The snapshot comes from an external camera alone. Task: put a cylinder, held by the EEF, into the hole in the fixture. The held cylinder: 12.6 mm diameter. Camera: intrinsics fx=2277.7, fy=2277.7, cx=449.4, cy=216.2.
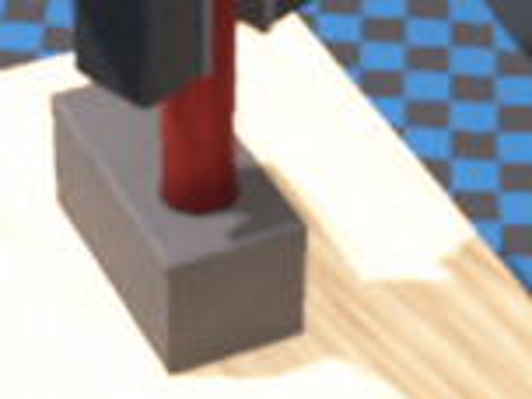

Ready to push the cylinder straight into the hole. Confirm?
Yes. It's lined up and straight, so push it straight in.
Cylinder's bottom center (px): [198, 189]
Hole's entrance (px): [199, 190]
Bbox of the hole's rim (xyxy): [158, 164, 240, 216]
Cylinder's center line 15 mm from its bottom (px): [198, 119]
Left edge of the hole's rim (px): [158, 190]
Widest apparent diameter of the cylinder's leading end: 75 px
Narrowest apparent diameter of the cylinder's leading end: 47 px
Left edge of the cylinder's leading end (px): [161, 189]
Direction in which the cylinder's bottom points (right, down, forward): [-0.07, 0.76, 0.64]
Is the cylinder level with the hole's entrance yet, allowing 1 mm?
Yes
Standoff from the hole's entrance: 0.2 mm
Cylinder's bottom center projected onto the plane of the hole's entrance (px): [198, 190]
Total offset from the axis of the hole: 0.1 mm
